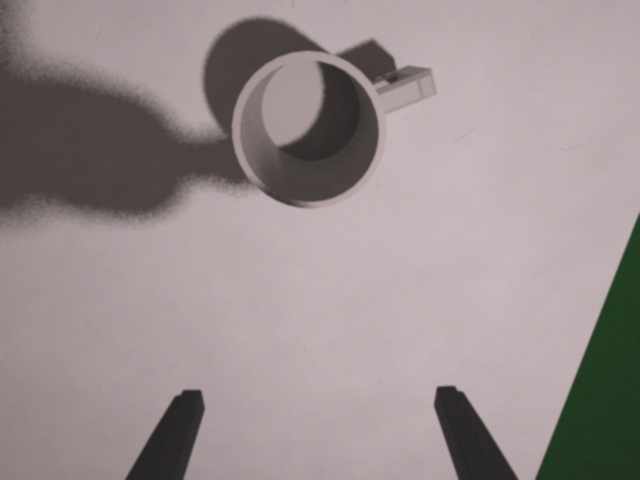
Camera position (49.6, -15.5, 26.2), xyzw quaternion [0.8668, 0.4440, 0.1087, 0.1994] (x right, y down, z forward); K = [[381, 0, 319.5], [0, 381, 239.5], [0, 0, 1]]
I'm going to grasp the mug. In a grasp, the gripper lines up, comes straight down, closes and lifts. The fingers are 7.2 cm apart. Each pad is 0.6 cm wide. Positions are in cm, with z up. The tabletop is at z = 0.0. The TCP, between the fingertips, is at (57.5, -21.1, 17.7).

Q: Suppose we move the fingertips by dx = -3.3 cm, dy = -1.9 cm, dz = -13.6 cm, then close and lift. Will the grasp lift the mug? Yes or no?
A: No

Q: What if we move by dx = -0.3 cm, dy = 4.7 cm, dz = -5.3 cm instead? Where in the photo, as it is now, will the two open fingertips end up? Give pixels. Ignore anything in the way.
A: (319, 238) and (497, 235)

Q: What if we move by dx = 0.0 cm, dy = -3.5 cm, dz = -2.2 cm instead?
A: (152, 391) and (338, 388)
